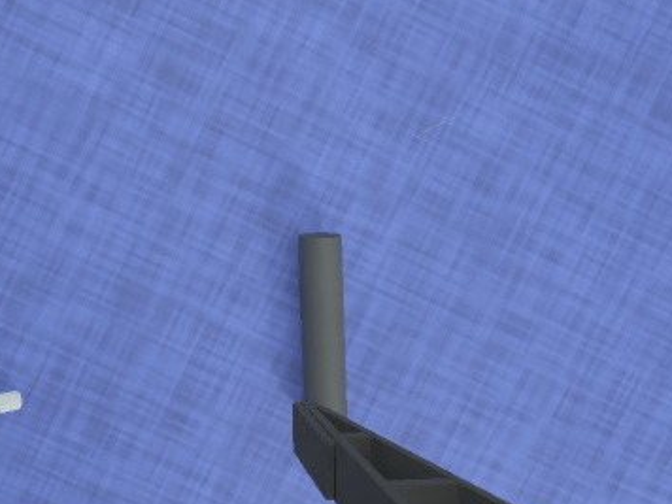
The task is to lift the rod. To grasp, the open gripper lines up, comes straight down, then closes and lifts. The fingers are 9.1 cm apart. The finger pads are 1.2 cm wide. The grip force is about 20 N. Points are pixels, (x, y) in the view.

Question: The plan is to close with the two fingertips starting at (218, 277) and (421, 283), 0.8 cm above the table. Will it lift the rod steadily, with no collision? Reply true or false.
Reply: true
